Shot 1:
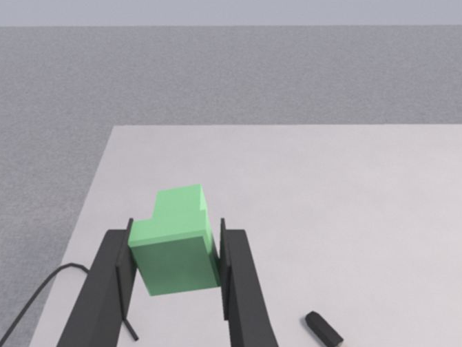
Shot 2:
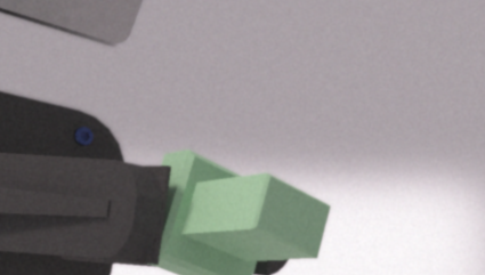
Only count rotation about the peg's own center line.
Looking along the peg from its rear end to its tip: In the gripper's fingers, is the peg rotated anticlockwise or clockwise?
anticlockwise
